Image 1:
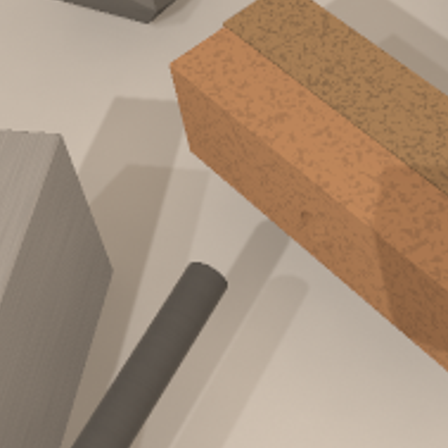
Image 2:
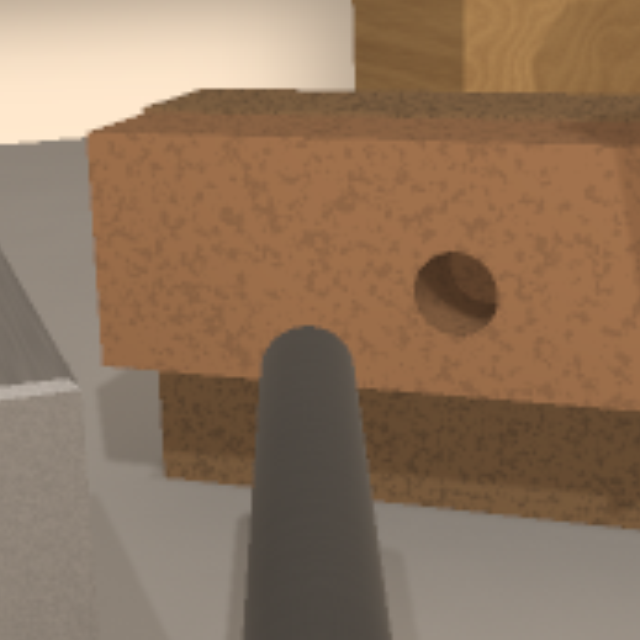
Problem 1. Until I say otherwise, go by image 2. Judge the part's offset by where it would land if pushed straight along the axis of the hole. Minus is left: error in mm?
-9.2 mm

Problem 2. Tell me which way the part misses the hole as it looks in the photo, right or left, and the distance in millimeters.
Left, 9.2 millimeters

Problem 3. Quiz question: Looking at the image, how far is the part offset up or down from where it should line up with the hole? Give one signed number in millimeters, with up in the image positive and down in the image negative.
-3.0 mm

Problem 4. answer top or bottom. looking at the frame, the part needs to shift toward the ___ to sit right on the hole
top

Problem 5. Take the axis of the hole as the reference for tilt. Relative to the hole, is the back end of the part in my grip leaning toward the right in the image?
Yes
